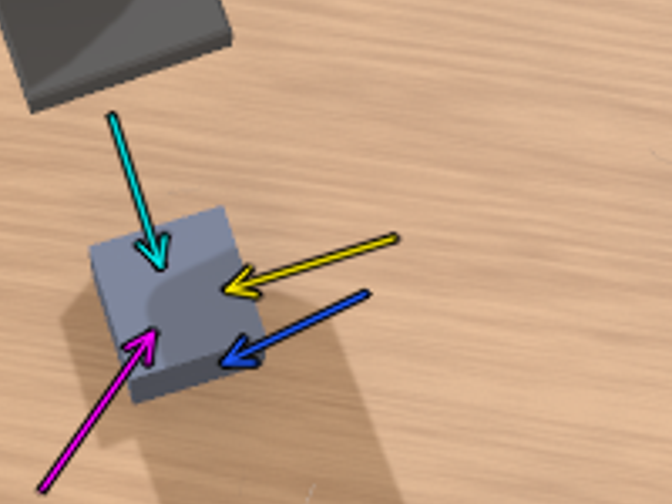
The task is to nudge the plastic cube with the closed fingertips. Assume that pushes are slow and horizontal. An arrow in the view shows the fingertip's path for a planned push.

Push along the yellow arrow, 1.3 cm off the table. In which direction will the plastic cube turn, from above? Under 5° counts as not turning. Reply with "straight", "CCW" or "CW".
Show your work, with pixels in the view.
The push goes from [394, 238] to [227, 290].
In the view, it goes mostly left.
The center of mass is at [177, 306].
The push's line passes through the center of mass.
Pushing left, through the center of mass, slides it with almost no turn.
Answer: straight
